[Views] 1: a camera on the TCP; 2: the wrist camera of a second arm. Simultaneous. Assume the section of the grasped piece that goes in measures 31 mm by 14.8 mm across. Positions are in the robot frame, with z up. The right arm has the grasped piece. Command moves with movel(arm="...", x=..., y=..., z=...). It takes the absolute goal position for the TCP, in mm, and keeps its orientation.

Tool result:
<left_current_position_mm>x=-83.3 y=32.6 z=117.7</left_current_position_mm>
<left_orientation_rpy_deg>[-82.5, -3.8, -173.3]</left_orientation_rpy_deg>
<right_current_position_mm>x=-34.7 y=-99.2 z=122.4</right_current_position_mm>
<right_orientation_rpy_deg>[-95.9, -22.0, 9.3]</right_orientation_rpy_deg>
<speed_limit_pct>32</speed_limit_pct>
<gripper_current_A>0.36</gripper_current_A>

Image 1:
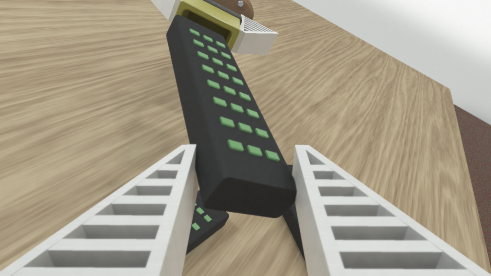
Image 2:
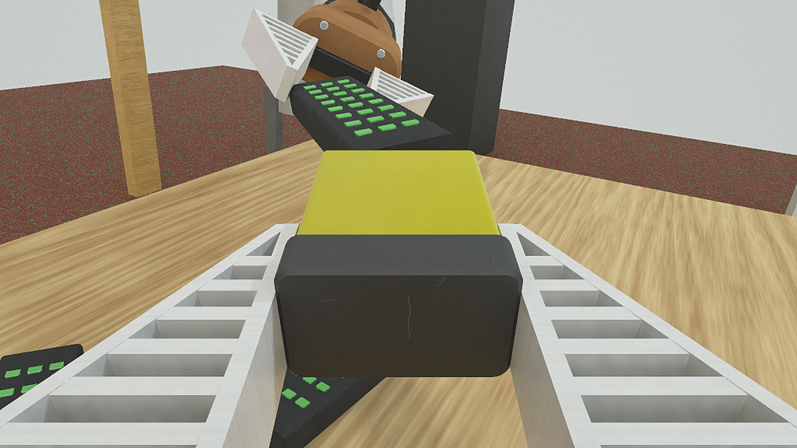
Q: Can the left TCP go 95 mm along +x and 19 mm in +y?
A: movel(arm="left", x=11.7, y=51.6, z=117.7)
